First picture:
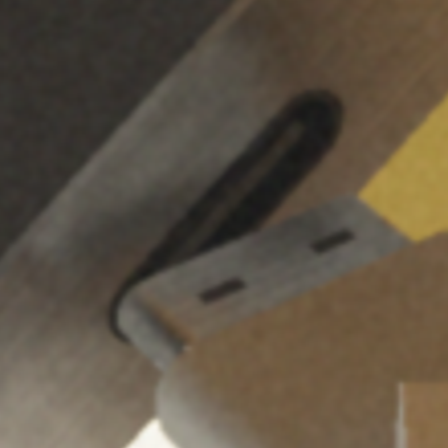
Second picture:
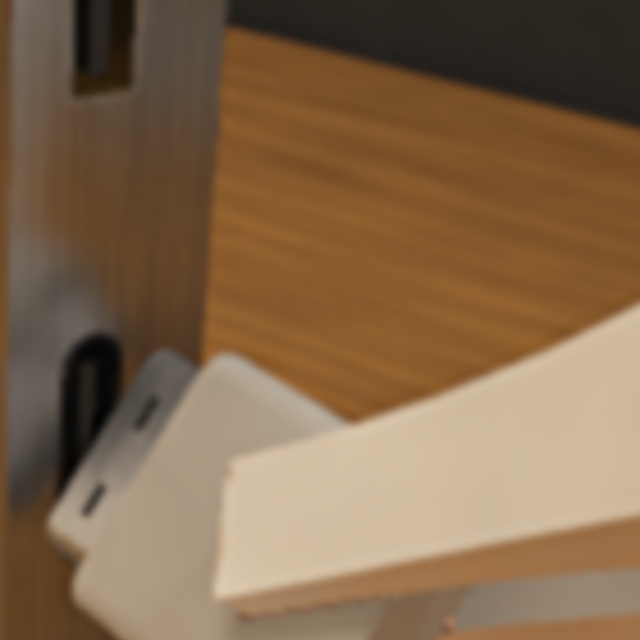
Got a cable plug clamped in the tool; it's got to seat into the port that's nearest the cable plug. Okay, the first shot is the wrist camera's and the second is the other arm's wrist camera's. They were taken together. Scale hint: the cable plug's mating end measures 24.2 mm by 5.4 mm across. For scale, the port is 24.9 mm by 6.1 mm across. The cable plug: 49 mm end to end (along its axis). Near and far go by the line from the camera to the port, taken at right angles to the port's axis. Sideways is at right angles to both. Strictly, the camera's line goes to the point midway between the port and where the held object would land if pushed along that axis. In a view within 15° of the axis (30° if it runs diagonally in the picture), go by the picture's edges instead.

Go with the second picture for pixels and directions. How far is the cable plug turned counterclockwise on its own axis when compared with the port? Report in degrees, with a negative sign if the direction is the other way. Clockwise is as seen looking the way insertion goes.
-35.6
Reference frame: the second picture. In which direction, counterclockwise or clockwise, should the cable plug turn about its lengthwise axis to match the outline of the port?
Counterclockwise
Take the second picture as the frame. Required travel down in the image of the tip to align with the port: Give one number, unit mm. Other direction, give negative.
1.4
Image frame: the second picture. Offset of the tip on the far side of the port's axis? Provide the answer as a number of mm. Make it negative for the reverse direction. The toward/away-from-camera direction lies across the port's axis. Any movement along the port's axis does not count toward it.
-1.1
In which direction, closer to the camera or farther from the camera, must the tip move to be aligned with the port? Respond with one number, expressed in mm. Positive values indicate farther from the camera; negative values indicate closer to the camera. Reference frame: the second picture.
1.1
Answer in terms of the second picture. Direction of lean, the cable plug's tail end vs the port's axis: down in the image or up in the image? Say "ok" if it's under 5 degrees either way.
ok
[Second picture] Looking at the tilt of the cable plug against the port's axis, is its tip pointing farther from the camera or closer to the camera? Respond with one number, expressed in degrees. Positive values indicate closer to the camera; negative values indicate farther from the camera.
-0.2
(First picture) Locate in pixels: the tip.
(243, 261)
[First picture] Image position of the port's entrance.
(227, 217)
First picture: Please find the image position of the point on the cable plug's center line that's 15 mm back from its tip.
(357, 362)
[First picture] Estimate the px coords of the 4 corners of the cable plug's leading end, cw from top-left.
(116, 290), (361, 184), (359, 235), (119, 342)
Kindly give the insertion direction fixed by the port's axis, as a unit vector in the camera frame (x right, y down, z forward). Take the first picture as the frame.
[-0.56, -0.48, 0.67]
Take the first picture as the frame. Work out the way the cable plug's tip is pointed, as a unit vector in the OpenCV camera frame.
[-0.58, -0.48, 0.66]
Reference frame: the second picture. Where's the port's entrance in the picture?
(89, 450)
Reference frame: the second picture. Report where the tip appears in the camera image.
(112, 449)
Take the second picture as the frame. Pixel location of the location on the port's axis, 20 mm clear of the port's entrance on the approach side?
(193, 520)
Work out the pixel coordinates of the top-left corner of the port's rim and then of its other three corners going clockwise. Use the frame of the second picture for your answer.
(69, 348), (116, 338), (107, 545), (62, 556)
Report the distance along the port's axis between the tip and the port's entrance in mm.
4.6 mm
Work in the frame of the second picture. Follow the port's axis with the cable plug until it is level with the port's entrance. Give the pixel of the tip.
(89, 434)
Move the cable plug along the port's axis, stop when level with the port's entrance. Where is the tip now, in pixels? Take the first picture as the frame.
(212, 233)
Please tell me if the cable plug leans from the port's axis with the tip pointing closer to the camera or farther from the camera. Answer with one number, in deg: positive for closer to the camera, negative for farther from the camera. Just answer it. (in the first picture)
0.8
